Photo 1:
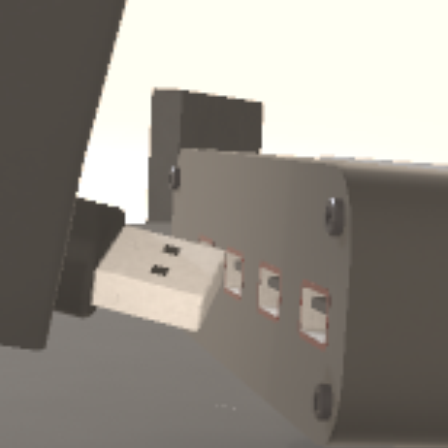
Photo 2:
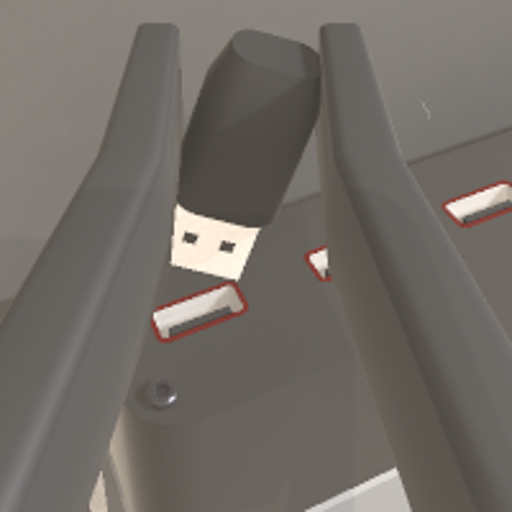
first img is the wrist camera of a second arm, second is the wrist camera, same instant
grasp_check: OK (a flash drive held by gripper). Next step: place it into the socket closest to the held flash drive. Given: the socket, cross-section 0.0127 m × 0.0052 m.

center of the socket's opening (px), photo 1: (313, 314)
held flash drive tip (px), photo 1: (212, 290)
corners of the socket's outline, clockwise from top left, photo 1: (303, 285), (328, 297), (325, 344), (300, 330)
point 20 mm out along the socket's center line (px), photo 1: (135, 306)
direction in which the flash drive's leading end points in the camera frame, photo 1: [0.97, 0.25, 0.03]
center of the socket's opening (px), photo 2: (198, 311)
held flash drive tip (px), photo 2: (198, 259)
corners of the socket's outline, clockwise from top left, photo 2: (152, 313), (231, 284), (244, 308), (163, 339)
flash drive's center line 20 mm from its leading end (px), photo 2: (239, 152)
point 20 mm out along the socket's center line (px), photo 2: (189, 202)
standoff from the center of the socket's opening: 11.6 mm
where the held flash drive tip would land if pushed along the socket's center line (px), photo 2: (203, 321)
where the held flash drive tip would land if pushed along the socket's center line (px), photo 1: (315, 295)

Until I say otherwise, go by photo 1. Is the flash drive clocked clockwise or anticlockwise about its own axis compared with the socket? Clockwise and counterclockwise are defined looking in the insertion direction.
clockwise

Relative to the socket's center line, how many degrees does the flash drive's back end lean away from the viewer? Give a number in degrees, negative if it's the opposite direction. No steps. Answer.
17

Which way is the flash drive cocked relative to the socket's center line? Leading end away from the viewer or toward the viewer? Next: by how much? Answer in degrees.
17° toward

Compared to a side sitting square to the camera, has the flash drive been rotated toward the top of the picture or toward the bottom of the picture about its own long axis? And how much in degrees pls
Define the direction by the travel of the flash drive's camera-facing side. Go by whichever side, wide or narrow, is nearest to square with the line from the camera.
29° down

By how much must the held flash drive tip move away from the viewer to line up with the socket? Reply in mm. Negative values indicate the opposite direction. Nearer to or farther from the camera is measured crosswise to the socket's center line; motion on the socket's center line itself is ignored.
0.2
